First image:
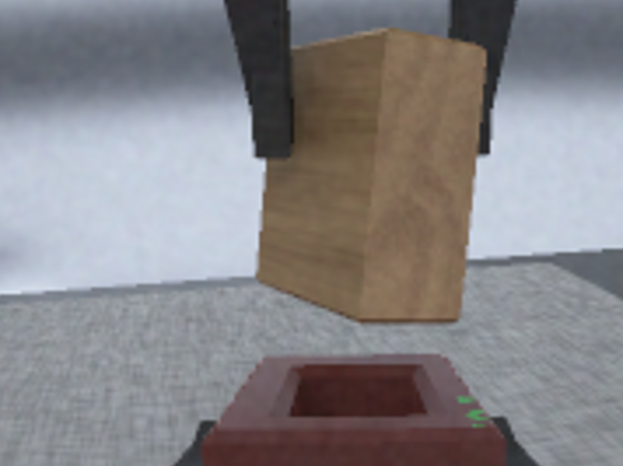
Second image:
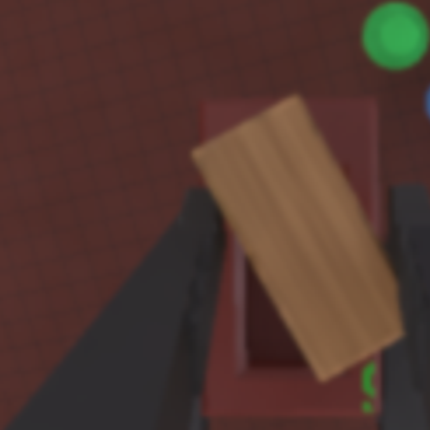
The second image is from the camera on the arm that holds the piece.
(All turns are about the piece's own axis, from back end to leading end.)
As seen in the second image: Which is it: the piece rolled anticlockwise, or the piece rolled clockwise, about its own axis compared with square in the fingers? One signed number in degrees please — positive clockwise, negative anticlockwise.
-28
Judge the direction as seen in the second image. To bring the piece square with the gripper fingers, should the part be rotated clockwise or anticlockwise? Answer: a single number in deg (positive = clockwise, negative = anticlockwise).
28
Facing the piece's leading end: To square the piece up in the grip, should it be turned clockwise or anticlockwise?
anticlockwise
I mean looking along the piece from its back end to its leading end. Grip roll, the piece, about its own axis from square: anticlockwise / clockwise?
anticlockwise
